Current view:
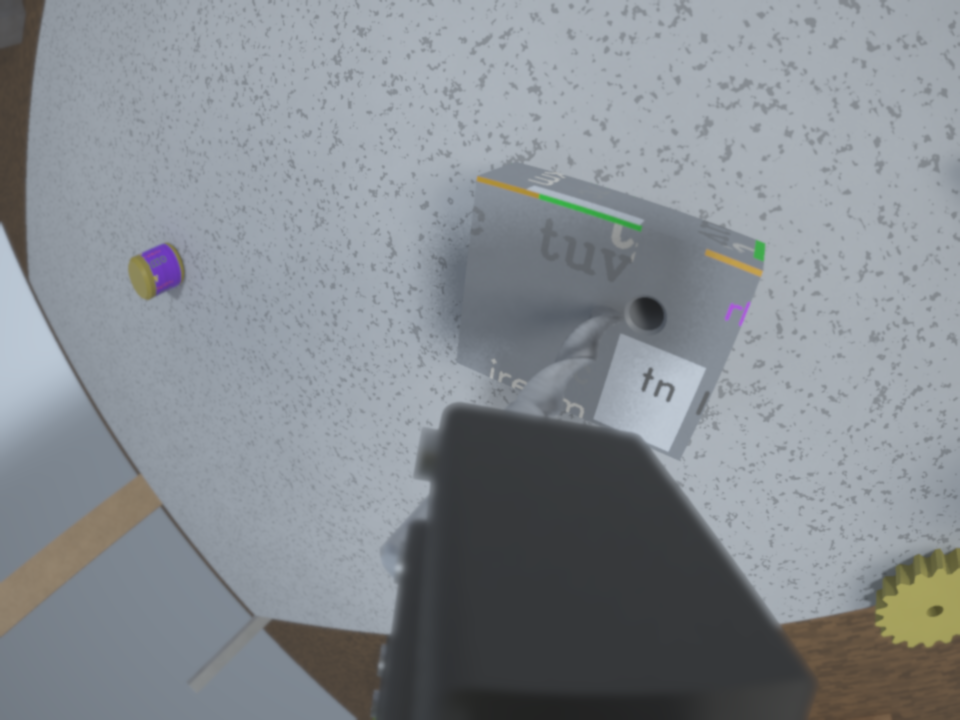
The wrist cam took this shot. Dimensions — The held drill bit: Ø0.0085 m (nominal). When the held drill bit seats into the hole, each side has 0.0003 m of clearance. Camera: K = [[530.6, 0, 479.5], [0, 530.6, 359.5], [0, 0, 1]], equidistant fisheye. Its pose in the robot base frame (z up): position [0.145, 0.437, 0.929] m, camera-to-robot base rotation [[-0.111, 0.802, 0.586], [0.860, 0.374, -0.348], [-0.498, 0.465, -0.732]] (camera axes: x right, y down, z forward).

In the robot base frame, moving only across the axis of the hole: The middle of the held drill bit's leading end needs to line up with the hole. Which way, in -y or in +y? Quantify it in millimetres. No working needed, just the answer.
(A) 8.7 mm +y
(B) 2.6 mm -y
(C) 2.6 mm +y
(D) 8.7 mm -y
A
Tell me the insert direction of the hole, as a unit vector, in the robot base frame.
[0.00, 0.00, -1.00]
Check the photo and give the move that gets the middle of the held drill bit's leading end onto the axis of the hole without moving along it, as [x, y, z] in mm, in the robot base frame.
[-2.6, 8.7, 0.0]
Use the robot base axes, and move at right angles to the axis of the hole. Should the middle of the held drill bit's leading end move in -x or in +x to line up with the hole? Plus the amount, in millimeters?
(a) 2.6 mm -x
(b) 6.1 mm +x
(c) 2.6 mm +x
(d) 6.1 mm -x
a
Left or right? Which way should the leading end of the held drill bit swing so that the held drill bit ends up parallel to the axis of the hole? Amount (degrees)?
0°
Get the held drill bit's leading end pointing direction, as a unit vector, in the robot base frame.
[0.00, 0.00, -1.00]
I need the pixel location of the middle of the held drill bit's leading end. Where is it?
x=608, y=314
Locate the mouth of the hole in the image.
x=645, y=315
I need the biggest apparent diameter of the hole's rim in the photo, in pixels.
37
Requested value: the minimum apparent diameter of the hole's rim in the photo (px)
32
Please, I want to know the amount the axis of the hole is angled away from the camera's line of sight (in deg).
28
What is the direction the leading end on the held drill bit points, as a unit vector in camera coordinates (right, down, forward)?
[0.50, -0.47, 0.73]
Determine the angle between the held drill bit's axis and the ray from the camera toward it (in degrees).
30
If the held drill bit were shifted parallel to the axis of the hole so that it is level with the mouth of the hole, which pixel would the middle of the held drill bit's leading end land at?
x=610, y=311
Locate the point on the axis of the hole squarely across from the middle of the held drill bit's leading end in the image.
x=644, y=317
